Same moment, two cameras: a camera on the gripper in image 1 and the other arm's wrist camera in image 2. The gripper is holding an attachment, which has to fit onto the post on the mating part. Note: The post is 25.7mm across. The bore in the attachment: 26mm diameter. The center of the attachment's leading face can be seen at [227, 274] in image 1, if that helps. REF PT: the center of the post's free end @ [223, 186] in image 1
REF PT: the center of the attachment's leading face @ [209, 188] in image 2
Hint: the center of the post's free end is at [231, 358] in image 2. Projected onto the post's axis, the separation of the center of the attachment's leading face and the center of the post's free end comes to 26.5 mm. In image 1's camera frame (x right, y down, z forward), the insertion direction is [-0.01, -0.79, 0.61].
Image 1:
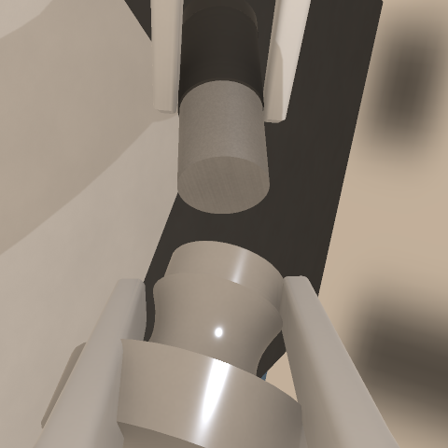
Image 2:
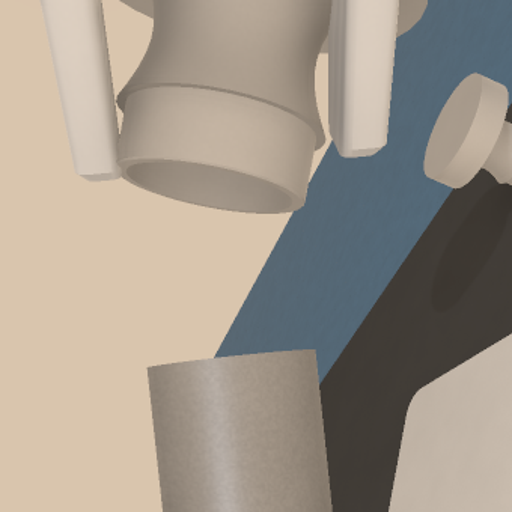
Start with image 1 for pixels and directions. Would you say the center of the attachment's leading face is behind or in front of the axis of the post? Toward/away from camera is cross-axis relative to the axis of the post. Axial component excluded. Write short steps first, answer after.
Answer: Image 1: leading end at [227, 274], post at [223, 186]
Image 2: leading end at [209, 188], post at [231, 358]
Let g be the gap along the axis, d the offset away from image 1's camera, and s the offset to the right in image 1
s ≈ 0.3 mm
In image 1 it looks 22.2 mm out along the axis: 0.78 g + 0.62 d = 22.2
In image 2 it looks 26.4 mm out along the axis: 1.0 g - 0.03 d = 26.4
Solving: g = 26.5 mm, d = 2.5 mm
So: behind
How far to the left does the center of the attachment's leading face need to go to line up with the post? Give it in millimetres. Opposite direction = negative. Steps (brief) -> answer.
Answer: Leading end at [227, 274], post at [223, 186]
Gap along the axis ≈ 26.5 mm
Pushed straight on, it lands at [224, 191]
Its miss has a component of 1.2 px to the right
Scale that way ≈ 3.59 px/mm
Offset = 1.2 / 3.59 = 0.3 mm
So: +0.3
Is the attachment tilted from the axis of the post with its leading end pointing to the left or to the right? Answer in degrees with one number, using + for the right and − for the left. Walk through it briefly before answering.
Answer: Leading end at [227, 274]
30 mm back along its center line: [193, 388]
If it were straight, that would be at [231, 392]
The difference has a component of 37.9 px to the left
At about 4.5 px/mm, that's 37.9 / 4.5 = 8.4 mm
Its rear end leans asin(8.4 / 30) = 16° that way, so its leading end points to the right
So: +16
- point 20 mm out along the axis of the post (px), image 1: [225, 248]
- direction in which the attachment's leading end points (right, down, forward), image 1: [0.27, -0.77, 0.58]
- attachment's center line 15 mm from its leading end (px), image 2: [226, 92]
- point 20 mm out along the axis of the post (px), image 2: [217, 227]
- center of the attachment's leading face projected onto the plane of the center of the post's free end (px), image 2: [227, 359]
